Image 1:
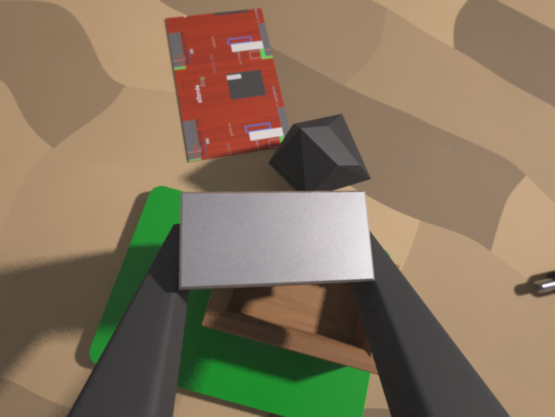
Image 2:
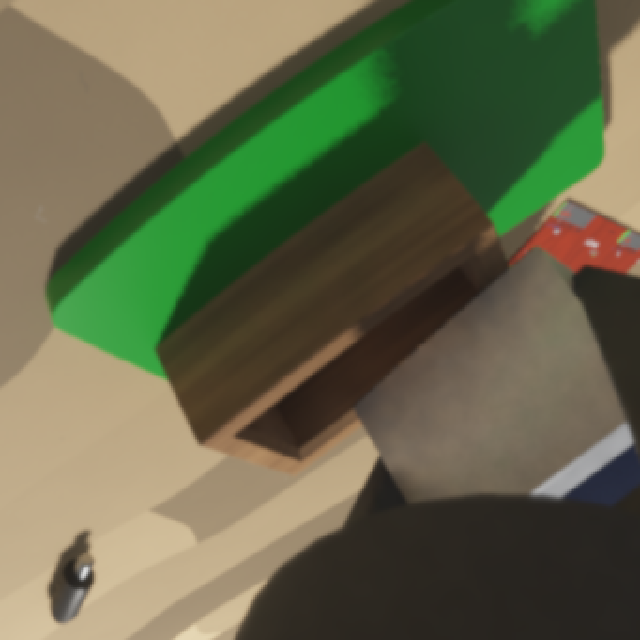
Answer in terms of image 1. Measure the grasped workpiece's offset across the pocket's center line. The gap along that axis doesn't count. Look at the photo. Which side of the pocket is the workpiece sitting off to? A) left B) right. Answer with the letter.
A

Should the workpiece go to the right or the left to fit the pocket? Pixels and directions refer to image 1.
It should go to the right.

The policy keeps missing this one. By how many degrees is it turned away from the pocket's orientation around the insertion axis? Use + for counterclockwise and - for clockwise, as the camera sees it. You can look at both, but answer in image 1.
18°

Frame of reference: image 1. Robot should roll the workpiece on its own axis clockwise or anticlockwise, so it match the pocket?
clockwise

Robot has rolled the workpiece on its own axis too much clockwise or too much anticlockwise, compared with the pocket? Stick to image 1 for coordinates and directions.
anticlockwise

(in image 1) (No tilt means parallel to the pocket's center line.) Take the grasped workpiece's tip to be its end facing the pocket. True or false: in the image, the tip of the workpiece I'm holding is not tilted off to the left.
False

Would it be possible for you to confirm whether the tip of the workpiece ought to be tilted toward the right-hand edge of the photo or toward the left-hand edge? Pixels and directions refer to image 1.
It ought to be tilted toward the right-hand edge.

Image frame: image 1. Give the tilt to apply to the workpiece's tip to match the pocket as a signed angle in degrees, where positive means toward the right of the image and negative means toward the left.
+2°

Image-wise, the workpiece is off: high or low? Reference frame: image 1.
High
